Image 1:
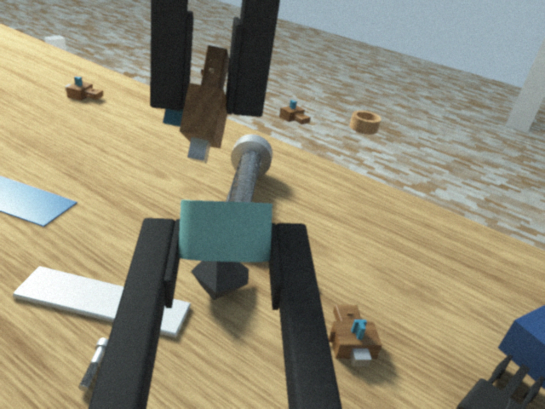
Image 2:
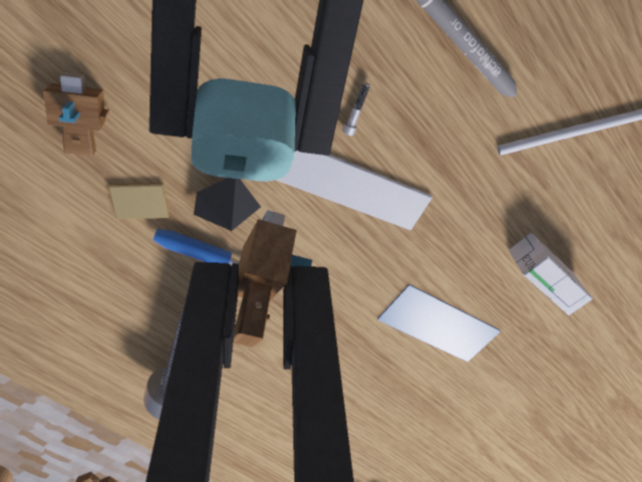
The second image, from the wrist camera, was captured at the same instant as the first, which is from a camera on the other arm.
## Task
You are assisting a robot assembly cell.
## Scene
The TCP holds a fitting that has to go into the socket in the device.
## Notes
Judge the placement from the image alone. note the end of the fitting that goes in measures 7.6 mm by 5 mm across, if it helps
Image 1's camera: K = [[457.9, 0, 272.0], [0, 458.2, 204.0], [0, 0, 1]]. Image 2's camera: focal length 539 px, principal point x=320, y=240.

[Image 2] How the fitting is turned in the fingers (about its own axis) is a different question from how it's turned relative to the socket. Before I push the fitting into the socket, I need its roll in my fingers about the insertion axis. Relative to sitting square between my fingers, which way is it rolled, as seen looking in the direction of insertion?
Clockwise

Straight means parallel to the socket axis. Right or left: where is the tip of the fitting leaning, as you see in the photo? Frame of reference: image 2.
right

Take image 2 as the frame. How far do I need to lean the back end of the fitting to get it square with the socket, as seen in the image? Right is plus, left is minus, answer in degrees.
8.9°

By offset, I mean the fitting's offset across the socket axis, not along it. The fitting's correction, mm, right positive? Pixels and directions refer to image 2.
-10.7 mm

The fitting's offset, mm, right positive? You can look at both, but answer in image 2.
10.7 mm

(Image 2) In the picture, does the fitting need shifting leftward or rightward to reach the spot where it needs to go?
It needs shifting leftward.

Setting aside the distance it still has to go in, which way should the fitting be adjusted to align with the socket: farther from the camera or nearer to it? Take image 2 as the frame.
Nearer
